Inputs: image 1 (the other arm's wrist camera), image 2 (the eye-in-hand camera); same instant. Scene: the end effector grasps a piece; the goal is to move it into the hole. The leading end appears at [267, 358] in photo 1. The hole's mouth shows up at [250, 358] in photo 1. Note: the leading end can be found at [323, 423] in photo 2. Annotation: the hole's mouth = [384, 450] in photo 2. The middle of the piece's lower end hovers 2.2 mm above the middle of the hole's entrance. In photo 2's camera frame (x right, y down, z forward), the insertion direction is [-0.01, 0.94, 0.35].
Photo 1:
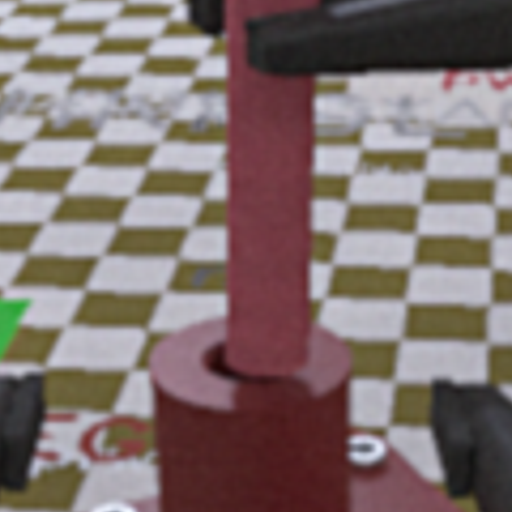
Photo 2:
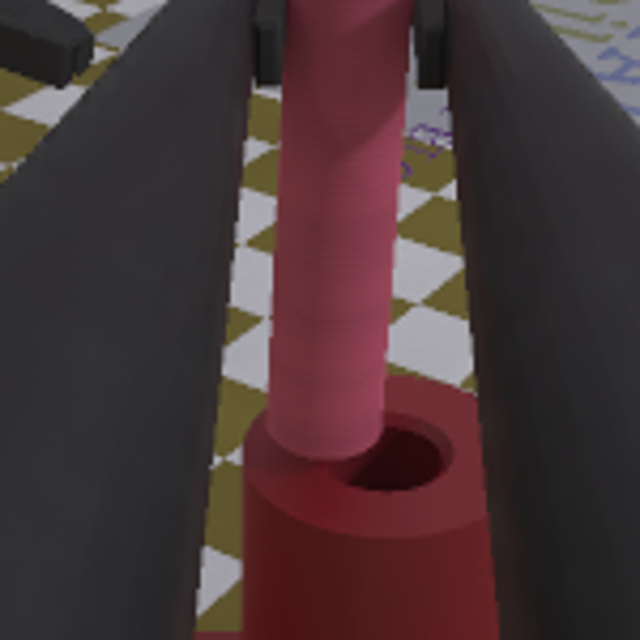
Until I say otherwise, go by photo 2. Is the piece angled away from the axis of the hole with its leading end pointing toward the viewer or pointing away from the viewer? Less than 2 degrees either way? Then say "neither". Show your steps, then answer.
If it were straight, the piece would be seen about 57° from end-on
It's seen about 53° from end-on
Its rear end leans 57 - 53 = 4° toward the viewer, so its leading end points away from the viewer
So: away
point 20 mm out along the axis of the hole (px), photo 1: [244, 180]
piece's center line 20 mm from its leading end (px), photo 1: [270, 170]
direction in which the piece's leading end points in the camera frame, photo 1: [0.00, 0.90, 0.43]
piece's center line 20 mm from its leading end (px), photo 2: [338, 188]
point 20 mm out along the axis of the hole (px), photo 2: [390, 209]
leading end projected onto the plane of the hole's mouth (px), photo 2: [323, 449]
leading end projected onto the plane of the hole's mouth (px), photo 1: [268, 377]
